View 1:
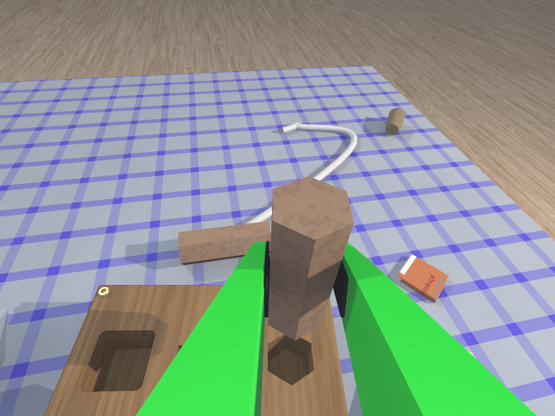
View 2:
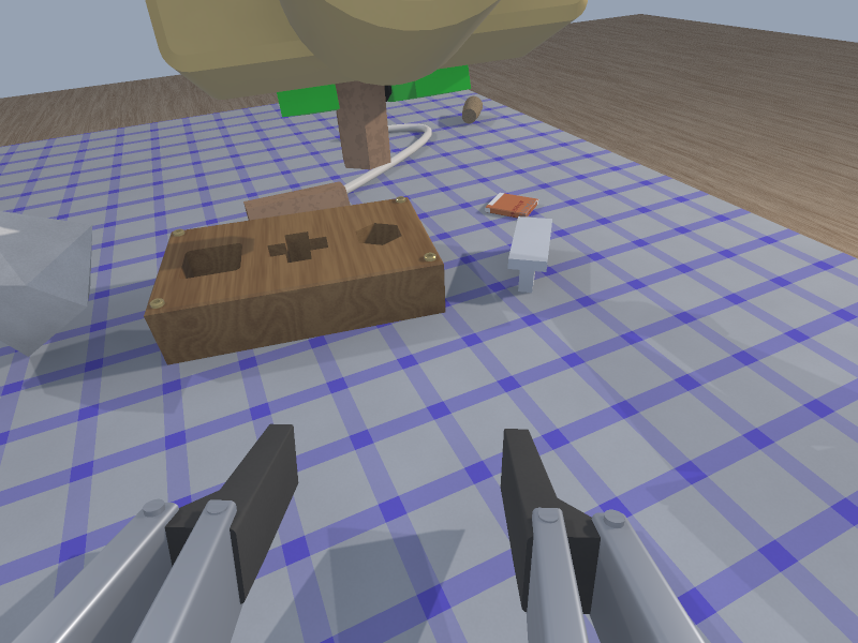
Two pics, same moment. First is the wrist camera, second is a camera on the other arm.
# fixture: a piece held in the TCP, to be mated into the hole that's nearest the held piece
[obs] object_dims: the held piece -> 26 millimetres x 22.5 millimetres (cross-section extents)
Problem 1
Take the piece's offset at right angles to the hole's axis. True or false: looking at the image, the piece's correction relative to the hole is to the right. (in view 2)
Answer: True

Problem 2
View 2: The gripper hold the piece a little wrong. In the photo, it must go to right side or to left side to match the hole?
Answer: Right side

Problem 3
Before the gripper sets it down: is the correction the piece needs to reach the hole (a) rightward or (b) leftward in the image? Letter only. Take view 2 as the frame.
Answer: a

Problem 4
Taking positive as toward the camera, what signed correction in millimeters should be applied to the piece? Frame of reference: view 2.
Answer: +6 mm

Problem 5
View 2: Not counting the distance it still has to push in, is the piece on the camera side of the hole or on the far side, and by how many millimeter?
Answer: On the far side, 6 mm.

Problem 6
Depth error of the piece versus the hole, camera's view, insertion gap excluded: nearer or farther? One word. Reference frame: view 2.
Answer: farther
